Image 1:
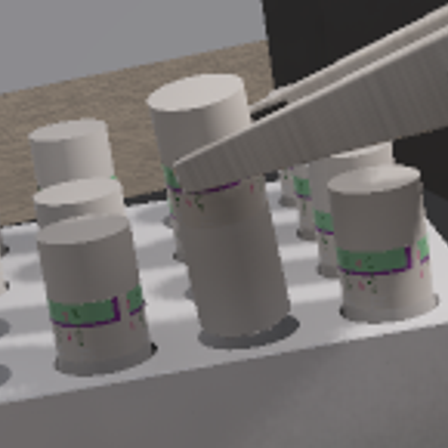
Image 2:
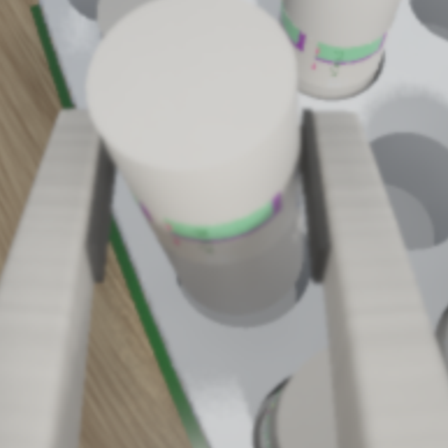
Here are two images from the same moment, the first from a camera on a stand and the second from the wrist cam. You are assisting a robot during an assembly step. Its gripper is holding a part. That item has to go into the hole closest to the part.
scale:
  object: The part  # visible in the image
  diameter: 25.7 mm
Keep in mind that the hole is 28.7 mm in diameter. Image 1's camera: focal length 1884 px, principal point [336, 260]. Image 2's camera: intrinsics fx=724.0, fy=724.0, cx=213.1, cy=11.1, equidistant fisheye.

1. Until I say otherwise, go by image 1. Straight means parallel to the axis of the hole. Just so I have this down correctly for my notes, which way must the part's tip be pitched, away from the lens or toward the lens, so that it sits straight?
Toward
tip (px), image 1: [246, 317]
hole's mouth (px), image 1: [248, 330]
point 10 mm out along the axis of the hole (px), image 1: [243, 297]
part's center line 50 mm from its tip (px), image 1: [208, 152]
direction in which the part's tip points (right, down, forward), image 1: [0.18, 0.89, 0.42]
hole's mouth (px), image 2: [243, 261]
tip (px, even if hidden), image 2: [239, 255]
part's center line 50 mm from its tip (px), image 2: [207, 141]
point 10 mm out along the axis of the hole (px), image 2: [245, 246]
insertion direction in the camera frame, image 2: [-0.01, 0.60, 0.80]
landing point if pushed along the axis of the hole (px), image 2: [238, 261]
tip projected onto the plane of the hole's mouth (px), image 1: [248, 331]
